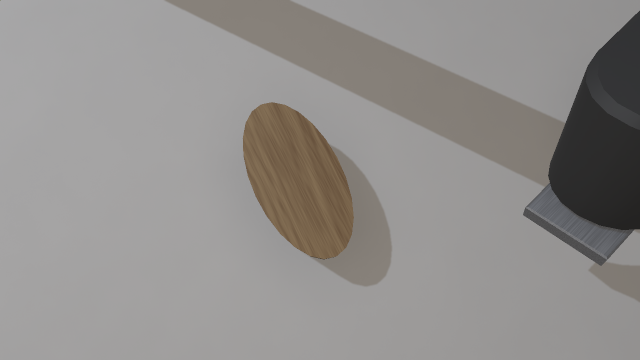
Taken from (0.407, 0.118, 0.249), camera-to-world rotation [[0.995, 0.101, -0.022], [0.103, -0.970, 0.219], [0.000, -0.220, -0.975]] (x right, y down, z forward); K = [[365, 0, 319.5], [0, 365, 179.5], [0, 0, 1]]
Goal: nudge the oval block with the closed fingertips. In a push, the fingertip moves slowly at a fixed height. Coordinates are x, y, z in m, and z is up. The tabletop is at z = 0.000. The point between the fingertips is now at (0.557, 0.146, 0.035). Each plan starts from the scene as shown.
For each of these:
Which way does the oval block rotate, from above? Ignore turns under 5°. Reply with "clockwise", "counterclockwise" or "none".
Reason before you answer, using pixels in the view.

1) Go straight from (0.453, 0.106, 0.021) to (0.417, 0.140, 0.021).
Center of mass: (298, 182)
Path: (394, 290) to (339, 228)
The line of the push goes through the center of mass.
That leaves almost no lever to turn it.
Answer: none

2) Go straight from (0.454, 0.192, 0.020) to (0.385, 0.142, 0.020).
Center of mass: (298, 182)
Path: (403, 154) to (289, 220)
Looking along the push, its line passes 0.020 m left of the center of mass.
Pushing on the left turns it clockwise.
Answer: clockwise

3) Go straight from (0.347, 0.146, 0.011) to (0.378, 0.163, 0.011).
Center of mass: (298, 182)
Path: (233, 209) to (283, 189)
The line of the push goes through the center of mass.
That leaves almost no lever to turn it.
Answer: none
